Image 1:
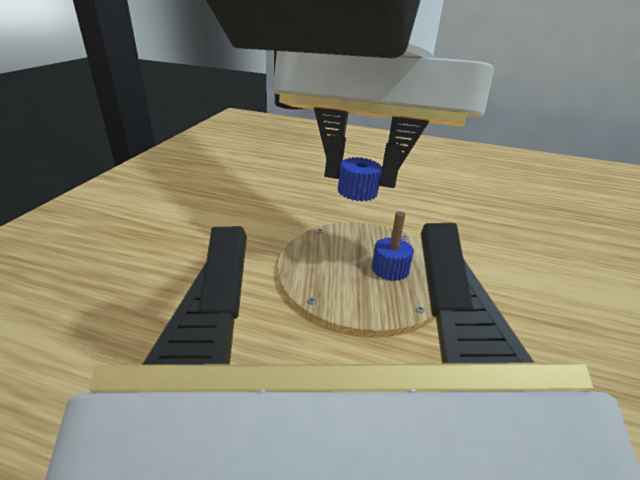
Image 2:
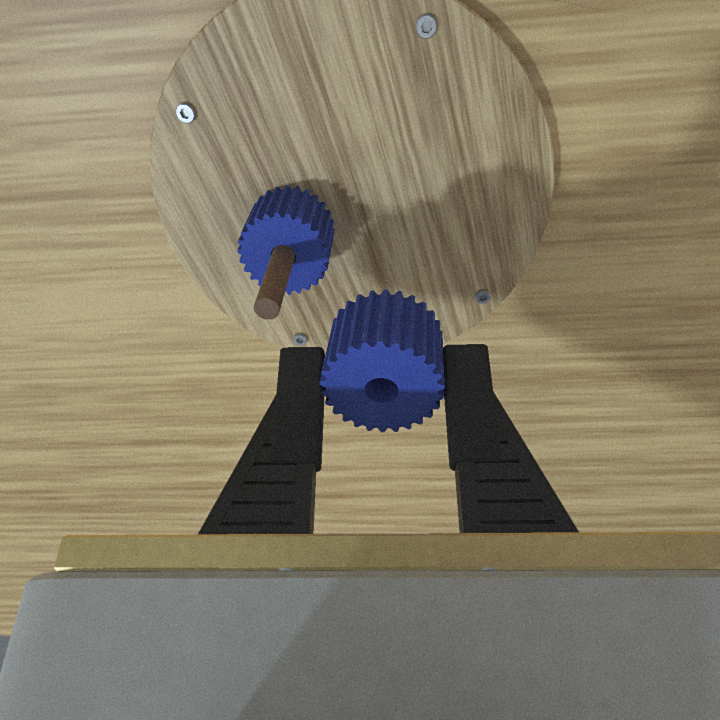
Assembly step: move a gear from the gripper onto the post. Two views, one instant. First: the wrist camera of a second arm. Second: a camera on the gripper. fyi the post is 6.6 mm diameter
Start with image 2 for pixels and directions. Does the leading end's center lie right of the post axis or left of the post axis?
Right
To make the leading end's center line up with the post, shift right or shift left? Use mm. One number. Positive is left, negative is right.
+30.3
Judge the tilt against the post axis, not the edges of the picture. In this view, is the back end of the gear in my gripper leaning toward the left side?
Yes
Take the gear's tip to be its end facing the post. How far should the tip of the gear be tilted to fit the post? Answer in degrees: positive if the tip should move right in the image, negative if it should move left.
-2°
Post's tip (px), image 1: [400, 213]
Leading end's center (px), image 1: [357, 191]
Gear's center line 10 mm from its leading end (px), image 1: [359, 178]
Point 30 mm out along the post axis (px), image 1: [408, 170]
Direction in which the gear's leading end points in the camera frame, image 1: [-0.09, 0.82, 0.57]
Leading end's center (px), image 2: [386, 336]
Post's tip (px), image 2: [266, 309]
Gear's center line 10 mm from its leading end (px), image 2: [384, 363]
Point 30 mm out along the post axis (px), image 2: [240, 391]
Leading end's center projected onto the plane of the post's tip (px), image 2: [386, 316]
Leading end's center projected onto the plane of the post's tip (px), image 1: [356, 202]
